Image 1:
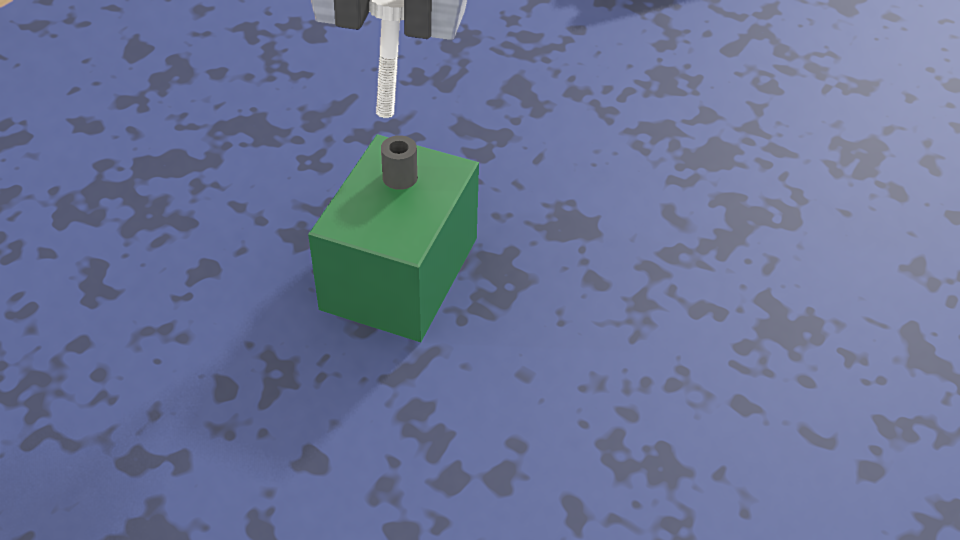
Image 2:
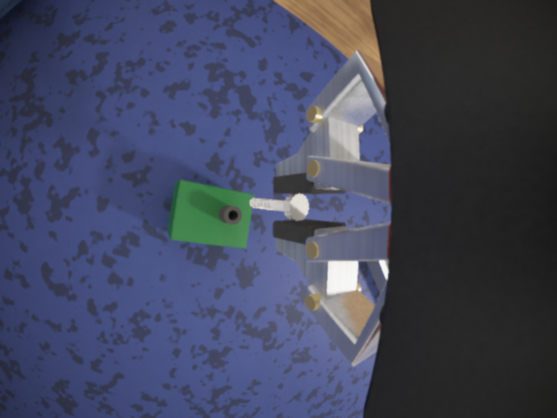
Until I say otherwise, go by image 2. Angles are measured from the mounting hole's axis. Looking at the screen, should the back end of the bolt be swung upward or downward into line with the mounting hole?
upward
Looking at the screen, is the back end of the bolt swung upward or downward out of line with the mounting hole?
downward
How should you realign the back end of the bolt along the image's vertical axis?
Tilt it up
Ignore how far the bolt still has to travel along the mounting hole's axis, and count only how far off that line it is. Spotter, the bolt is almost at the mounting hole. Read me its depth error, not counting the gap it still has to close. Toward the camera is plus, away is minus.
-7.9 mm
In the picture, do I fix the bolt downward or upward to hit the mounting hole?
Fix it downward in the picture.
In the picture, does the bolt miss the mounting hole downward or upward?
It misses upward in the picture.
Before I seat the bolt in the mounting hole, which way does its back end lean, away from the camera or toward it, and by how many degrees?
Away from the camera, by 12 degrees.
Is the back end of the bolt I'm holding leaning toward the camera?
No.
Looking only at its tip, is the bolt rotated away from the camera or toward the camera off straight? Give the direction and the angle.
Toward the camera, 12°
